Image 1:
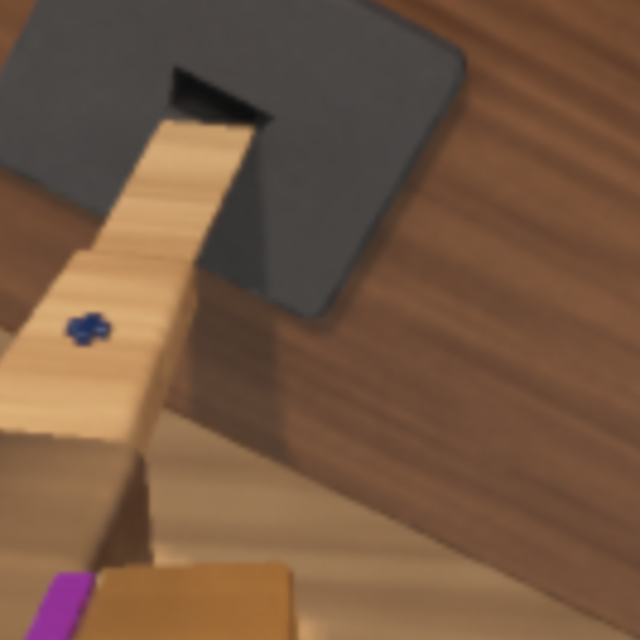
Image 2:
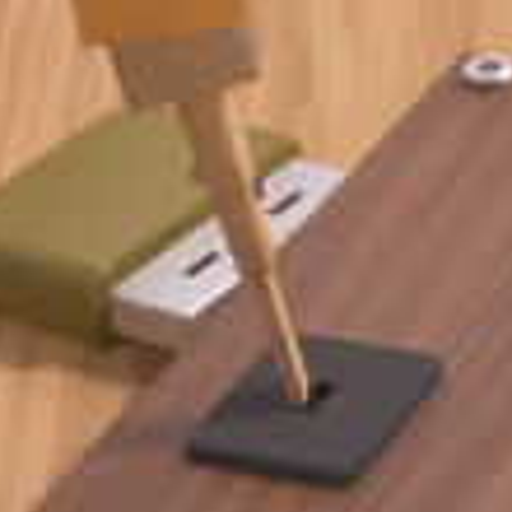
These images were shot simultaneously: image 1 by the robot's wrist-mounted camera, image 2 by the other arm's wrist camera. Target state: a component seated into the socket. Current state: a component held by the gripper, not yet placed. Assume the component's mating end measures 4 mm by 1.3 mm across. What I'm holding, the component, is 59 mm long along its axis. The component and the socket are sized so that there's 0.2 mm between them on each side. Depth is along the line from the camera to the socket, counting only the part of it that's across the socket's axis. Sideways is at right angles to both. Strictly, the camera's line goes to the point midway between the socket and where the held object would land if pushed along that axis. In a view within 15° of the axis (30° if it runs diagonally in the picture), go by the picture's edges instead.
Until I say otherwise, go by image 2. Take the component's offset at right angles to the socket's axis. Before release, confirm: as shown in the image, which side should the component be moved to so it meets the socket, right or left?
Right
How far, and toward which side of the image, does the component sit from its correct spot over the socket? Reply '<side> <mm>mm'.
left 1mm
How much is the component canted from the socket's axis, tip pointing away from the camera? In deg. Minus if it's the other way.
-5
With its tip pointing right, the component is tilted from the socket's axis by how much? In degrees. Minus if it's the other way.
9
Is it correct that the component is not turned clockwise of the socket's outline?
Yes
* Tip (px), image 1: [209, 136]
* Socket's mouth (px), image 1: [215, 109]
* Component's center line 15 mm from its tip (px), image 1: [106, 339]
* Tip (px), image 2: [298, 393]
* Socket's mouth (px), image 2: [314, 397]
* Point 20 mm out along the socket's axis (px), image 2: [285, 160]
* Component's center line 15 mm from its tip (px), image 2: [242, 216]
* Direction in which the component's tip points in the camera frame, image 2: [0.30, 0.81, 0.50]
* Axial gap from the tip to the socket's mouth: 0 mm
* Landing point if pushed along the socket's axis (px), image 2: [299, 397]
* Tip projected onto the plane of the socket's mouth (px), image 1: [211, 133]
